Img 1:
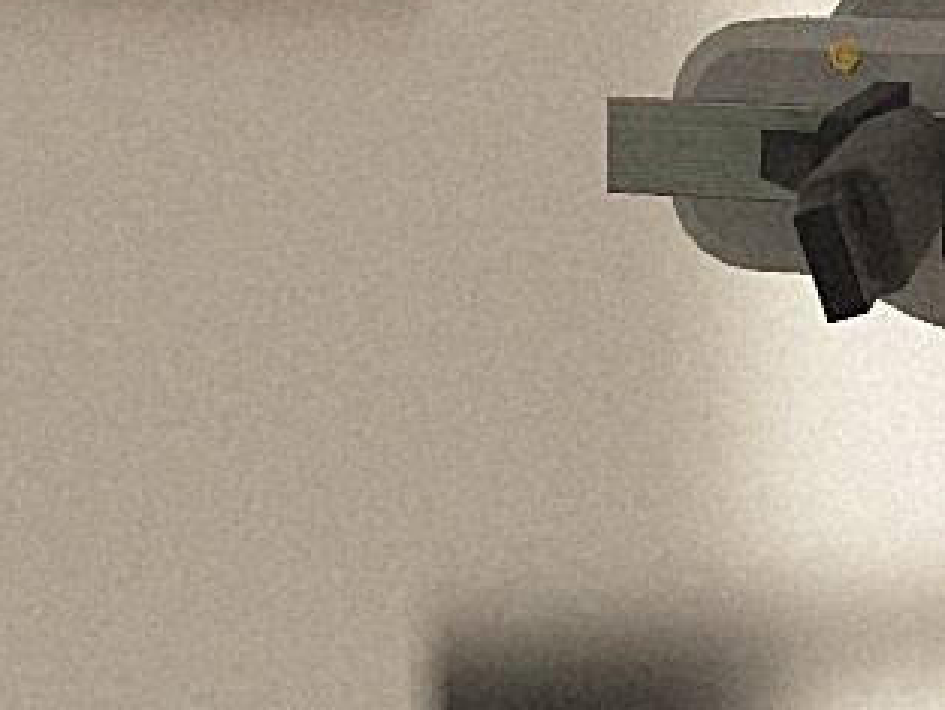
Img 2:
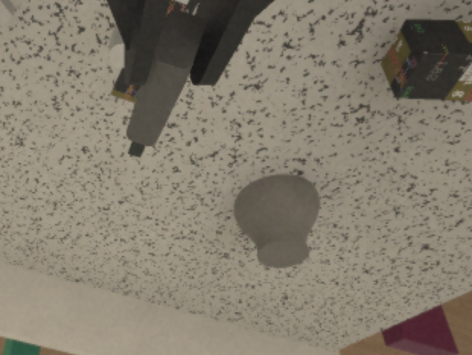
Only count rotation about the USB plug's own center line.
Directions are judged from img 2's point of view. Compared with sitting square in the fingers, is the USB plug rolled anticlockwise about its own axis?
no
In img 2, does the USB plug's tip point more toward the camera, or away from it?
away
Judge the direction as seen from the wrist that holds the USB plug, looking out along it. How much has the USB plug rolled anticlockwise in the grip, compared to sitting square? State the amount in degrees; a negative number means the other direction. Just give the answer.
-20
